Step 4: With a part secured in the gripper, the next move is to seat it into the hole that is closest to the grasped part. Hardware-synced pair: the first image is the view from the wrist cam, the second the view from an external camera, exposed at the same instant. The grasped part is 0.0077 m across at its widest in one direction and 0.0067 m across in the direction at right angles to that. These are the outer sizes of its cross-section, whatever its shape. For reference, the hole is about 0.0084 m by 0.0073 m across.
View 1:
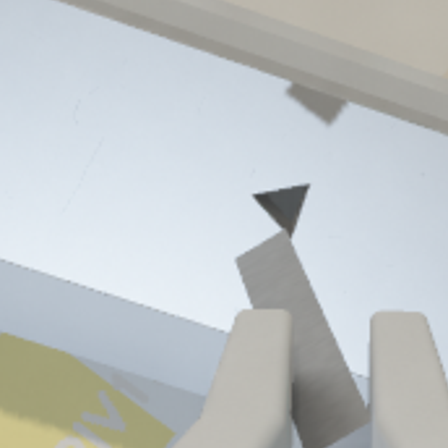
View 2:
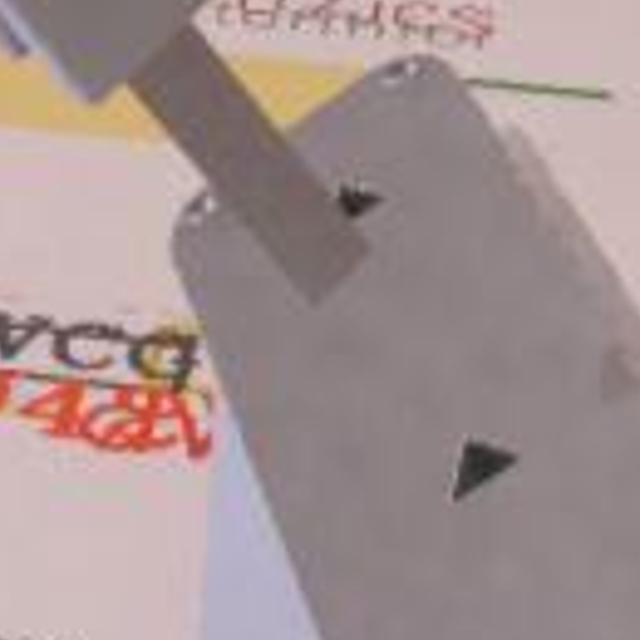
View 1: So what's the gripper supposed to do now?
Swing the part's rear end 10° to the left, pivoting on its tip. Twist it 18° clockwise, as seen from its rear end. Shift the part 1.4 mm to the right and 0.7 mm further from the camera. Then push it straight in.
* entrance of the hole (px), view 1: (284, 206)
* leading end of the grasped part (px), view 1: (268, 257)
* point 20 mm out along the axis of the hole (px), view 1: (280, 247)
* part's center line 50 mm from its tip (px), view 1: (334, 417)
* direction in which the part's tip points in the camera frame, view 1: [-0.18, -0.44, 0.88]
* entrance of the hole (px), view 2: (478, 466)
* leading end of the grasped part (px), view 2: (330, 268)
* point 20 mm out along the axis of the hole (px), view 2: (372, 332)
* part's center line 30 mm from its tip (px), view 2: (169, 72)
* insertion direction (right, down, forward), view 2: [0.56, 0.66, 0.49]
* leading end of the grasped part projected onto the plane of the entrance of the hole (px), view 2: (478, 454)
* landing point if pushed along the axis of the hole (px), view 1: (275, 200)

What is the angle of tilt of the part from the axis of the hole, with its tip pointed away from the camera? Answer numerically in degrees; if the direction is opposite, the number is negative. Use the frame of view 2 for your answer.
10

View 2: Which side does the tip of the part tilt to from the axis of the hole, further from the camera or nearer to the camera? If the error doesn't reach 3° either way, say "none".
further
